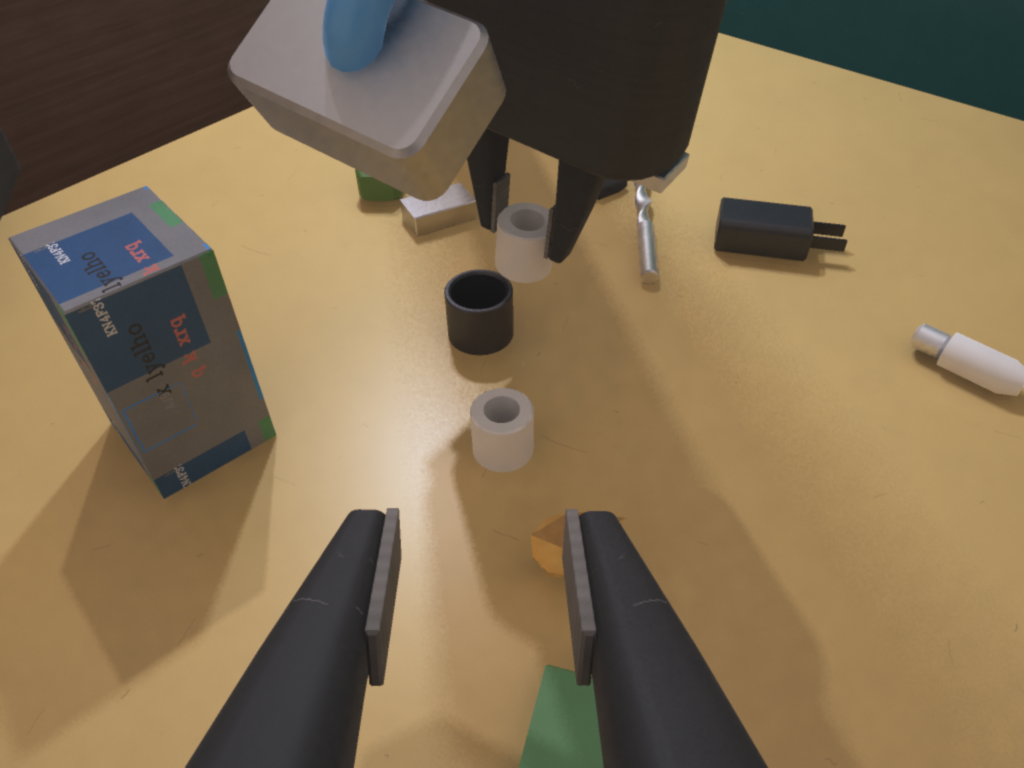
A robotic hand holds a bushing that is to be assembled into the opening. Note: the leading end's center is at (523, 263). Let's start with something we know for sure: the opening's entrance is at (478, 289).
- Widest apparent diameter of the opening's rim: 56 px
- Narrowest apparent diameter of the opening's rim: 35 px
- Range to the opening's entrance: 34.7 cm
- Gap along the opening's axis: 14.9 mm

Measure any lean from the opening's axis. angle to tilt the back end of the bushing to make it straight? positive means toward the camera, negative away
-4°

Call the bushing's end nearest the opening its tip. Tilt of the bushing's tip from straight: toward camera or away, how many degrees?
Away, 4°

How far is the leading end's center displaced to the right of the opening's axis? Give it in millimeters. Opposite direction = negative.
19.4

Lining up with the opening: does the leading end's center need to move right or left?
Left

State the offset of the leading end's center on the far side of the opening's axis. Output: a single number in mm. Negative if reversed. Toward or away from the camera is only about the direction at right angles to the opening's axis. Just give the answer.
-2.0
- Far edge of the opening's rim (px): (478, 272)
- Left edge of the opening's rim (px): (450, 290)
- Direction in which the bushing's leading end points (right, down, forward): [-0.06, 0.65, 0.76]
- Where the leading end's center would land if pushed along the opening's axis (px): (523, 291)

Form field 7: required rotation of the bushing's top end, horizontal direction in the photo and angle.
Left, 4°

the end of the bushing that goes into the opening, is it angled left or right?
left
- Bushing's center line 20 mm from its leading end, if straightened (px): (523, 222)
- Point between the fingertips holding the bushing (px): (524, 240)
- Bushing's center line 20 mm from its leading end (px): (527, 225)
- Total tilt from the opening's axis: 6°
